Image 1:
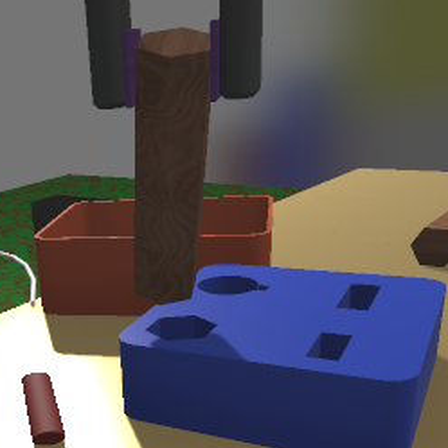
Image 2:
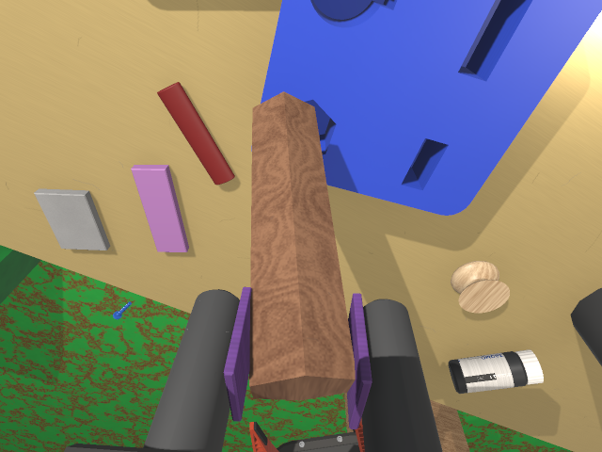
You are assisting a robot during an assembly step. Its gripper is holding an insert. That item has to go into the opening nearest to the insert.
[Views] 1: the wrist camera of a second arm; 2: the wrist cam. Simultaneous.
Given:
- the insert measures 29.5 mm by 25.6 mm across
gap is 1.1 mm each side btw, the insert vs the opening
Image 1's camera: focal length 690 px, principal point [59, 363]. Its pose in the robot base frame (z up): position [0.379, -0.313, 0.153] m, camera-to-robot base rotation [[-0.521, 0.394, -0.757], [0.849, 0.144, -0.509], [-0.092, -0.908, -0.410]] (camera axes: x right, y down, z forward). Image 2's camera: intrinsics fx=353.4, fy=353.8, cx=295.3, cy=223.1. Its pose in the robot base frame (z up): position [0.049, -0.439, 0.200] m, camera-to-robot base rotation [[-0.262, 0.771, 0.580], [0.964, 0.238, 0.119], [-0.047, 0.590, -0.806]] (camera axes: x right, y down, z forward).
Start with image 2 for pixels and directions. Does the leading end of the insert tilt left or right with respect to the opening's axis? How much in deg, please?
left, 9°

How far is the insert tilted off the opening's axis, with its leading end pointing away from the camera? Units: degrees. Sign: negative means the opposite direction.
-17

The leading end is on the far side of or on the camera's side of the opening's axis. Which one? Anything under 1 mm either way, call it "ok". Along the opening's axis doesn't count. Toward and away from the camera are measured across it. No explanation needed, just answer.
camera's side

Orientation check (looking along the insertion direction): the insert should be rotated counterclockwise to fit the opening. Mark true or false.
False

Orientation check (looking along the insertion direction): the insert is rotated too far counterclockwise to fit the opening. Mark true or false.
True

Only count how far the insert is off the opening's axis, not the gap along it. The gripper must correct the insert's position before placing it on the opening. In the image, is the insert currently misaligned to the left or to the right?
To the left
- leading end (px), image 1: [165, 285]
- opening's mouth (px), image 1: [181, 327]
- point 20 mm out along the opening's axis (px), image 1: [180, 284]
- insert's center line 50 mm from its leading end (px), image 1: [169, 185]
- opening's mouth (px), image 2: [303, 131]
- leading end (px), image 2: [283, 122]
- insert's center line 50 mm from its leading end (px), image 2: [290, 215]
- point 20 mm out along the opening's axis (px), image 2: [302, 149]
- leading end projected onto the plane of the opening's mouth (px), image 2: [286, 109]
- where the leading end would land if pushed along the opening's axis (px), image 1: [166, 318]
